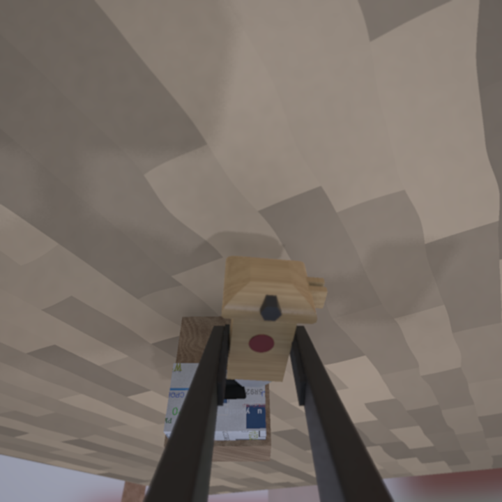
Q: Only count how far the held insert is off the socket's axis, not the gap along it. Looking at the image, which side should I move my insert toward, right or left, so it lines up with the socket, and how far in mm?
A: Left, 11.1 mm
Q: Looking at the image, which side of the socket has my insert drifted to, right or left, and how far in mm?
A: Right, 11.1 mm
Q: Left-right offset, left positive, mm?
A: -11.1 mm
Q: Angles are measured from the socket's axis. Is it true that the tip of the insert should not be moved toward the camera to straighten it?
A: Yes
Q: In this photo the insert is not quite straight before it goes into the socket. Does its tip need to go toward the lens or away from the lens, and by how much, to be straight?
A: Away from the lens, 14°
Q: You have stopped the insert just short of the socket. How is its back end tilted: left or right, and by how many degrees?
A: Right, 9°
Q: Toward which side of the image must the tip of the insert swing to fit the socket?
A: Right
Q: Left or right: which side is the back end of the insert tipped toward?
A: Right
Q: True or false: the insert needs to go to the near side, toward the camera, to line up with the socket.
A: False
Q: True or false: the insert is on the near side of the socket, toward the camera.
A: True
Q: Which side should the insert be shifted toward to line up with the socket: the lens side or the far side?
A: the far side
